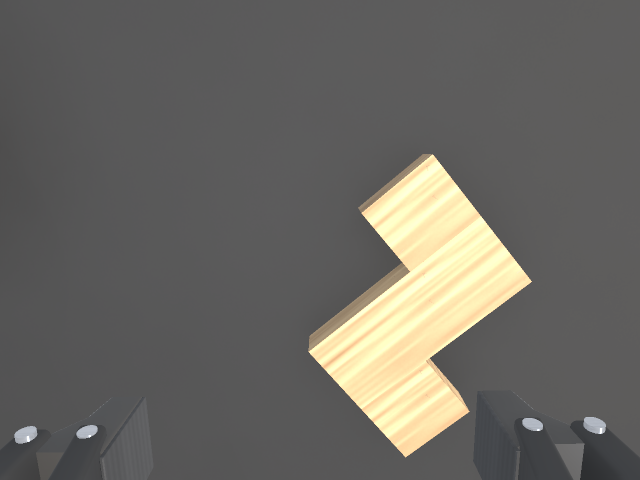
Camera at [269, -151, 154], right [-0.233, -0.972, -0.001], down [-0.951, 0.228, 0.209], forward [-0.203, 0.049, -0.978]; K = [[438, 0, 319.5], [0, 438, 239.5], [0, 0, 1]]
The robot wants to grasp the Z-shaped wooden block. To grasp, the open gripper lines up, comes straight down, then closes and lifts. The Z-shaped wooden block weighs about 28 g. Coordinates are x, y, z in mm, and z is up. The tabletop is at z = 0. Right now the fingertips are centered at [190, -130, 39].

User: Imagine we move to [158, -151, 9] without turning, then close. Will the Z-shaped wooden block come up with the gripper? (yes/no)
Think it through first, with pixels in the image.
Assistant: Open fingertips: [259, 443] and [515, 438]
Their height above the table: 9 mm
Way in: clear.
The fingers overlap it by 4 mm from their tips.
They meet a corner or a slope.
That's too steep for friction to hold.
Answer: no
